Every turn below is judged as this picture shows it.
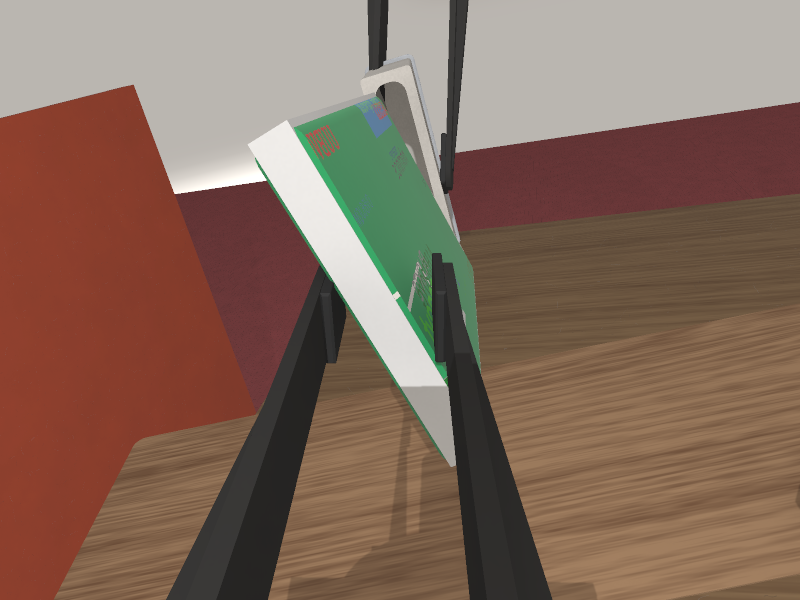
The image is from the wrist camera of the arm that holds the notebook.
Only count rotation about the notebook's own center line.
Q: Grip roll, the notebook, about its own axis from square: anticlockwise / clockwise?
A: anticlockwise
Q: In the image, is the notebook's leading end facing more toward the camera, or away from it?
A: away
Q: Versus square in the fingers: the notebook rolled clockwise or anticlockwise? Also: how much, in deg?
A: anticlockwise, 28°
